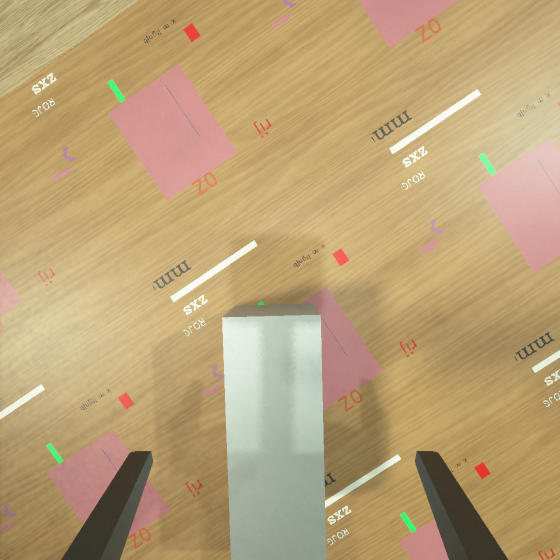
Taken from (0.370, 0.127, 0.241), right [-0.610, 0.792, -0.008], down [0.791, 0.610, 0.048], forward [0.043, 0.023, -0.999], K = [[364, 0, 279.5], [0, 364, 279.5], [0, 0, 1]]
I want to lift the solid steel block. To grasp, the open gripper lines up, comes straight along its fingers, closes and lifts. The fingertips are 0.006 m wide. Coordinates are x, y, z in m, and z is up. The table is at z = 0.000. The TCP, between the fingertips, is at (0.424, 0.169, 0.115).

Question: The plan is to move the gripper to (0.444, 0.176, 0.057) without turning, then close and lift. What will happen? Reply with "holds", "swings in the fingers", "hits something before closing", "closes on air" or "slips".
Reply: closes on air

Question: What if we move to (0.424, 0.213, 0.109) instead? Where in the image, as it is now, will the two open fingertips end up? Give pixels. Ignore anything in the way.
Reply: (252, 518) and (502, 518)

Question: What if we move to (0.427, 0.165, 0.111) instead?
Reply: (142, 451) and (396, 451)

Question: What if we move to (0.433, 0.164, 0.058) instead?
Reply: (173, 405) and (354, 405)

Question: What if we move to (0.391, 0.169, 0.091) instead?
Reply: (219, 365) and (443, 364)

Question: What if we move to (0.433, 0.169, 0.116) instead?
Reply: (136, 476) and (400, 476)

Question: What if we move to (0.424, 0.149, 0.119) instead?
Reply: (102, 426) and (373, 426)
